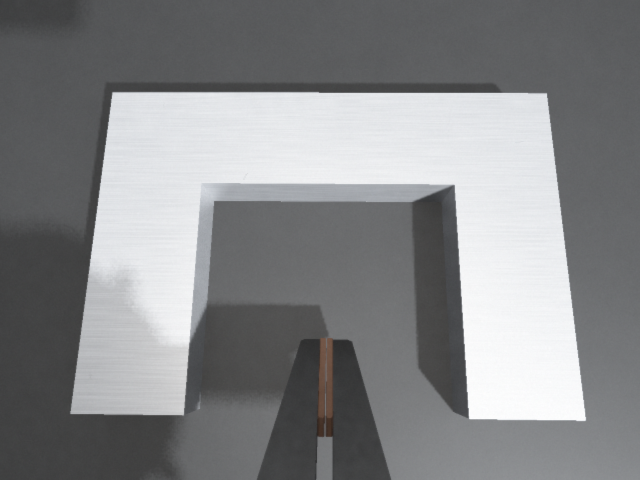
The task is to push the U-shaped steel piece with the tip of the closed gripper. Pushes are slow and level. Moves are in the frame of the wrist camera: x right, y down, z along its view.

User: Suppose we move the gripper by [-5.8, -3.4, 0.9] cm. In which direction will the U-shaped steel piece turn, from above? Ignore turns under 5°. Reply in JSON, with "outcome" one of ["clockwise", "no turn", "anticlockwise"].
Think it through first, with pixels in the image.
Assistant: The push goes from [326, 347] to [121, 220].
In the image, it goes mostly left.
The center of mass is at [327, 218].
The push's line passes below the center of mass.
Pushing left, below the center of mass, turns it clockwise.
Answer: {"outcome": "clockwise"}

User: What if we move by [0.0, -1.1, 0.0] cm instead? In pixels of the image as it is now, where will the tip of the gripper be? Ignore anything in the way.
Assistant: [326, 304]

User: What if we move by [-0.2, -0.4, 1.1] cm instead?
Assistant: [318, 323]
